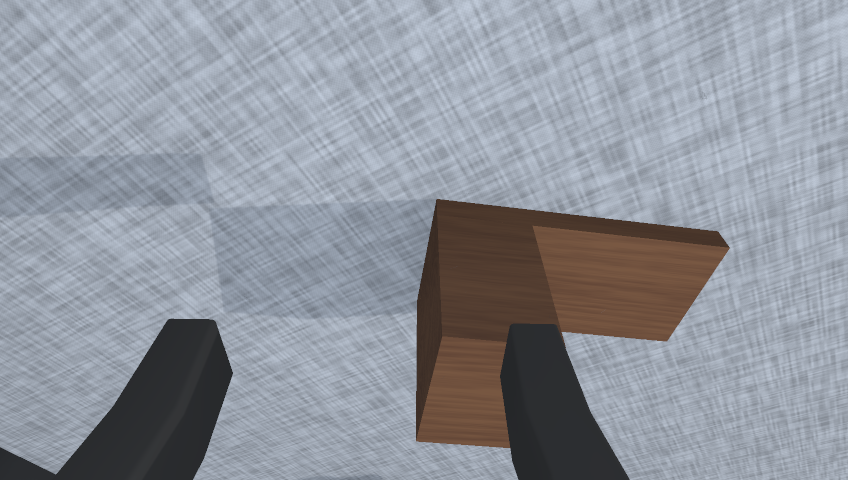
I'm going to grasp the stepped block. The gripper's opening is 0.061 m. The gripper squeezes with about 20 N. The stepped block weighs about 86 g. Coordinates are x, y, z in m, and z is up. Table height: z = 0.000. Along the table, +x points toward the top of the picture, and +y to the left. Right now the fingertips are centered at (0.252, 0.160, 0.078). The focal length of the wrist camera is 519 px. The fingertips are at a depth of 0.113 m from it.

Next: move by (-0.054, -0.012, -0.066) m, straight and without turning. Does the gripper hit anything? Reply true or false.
true

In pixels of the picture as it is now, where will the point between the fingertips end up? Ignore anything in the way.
(422, 303)

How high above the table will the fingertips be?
0.012 m
